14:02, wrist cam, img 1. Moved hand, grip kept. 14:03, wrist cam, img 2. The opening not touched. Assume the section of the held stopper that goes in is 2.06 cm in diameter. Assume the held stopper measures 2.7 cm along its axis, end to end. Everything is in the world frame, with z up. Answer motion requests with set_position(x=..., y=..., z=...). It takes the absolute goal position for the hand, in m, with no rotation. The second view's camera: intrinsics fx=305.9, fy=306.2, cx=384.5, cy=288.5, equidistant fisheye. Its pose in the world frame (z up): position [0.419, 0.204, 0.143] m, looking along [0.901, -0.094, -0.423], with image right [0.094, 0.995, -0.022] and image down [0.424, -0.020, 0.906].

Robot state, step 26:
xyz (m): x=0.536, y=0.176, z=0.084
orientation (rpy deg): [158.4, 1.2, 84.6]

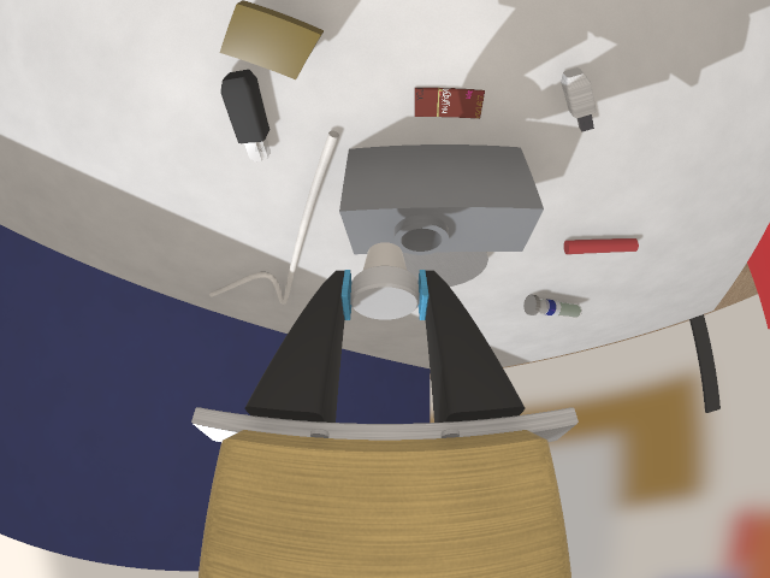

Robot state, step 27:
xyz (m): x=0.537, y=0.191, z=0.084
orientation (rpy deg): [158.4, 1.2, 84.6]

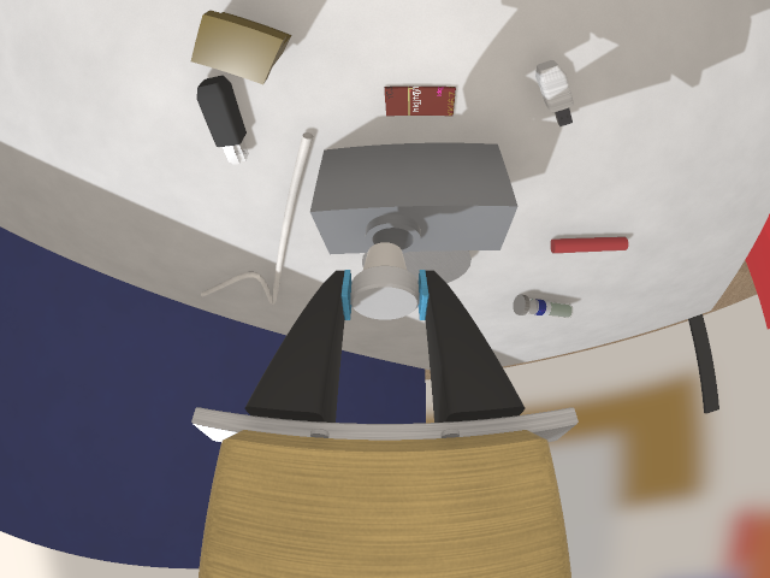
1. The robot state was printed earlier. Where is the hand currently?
x=0.537, y=0.191, z=0.084

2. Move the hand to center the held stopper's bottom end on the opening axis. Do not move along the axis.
set_position(x=0.546, y=0.194, z=0.084)

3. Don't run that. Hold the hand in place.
set_position(x=0.537, y=0.191, z=0.084)

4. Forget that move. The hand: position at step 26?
x=0.536, y=0.176, z=0.084
